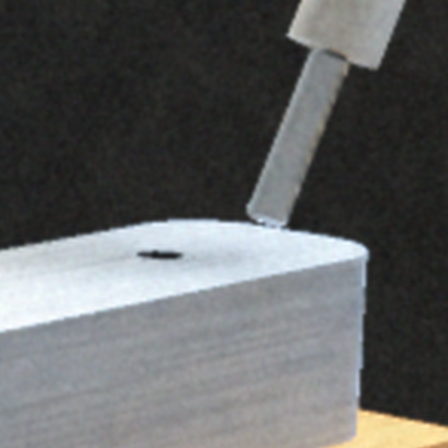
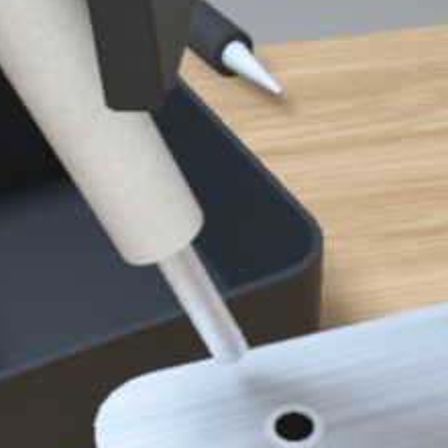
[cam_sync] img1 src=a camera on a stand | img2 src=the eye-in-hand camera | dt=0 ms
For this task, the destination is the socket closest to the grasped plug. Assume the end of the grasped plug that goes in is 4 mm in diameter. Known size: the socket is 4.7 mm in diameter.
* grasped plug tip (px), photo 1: (264, 223)
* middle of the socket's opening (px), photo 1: (160, 255)
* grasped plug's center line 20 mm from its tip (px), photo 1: (340, 32)
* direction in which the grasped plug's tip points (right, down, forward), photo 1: [-0.36, 0.93, 0.07]
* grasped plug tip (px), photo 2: (233, 354)
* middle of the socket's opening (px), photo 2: (294, 426)
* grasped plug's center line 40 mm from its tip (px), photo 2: (44, 34)
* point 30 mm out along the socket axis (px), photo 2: (298, 204)
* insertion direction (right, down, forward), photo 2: [-0.01, 0.66, 0.76]
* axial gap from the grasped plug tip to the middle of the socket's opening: 4 mm
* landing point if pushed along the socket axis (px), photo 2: (234, 379)
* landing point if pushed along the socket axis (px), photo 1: (261, 263)
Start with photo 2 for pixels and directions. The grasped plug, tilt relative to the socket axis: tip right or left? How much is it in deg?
right, 21.8°
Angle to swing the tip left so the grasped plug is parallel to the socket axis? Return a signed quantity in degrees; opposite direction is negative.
+21.8
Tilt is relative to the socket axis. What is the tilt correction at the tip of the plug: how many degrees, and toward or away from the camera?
2.3° away from the camera
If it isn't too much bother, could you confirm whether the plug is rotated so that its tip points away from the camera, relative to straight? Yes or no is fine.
No
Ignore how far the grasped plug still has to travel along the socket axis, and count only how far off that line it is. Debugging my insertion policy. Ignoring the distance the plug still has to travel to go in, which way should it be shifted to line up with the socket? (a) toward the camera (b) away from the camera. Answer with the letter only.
a
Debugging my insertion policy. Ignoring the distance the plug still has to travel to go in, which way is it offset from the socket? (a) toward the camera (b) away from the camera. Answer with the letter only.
b
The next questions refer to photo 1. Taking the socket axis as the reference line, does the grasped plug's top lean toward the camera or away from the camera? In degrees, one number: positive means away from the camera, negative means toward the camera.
+11.4
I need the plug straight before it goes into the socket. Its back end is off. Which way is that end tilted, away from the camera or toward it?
Away from the camera.
